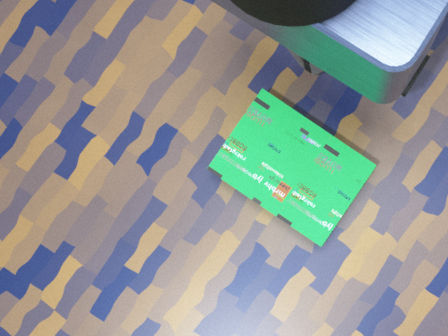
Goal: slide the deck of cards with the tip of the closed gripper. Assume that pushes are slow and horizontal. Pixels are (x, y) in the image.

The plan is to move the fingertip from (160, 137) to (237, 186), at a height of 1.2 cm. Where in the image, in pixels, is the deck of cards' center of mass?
(292, 168)

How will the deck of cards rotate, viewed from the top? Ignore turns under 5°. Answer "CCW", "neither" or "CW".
CCW
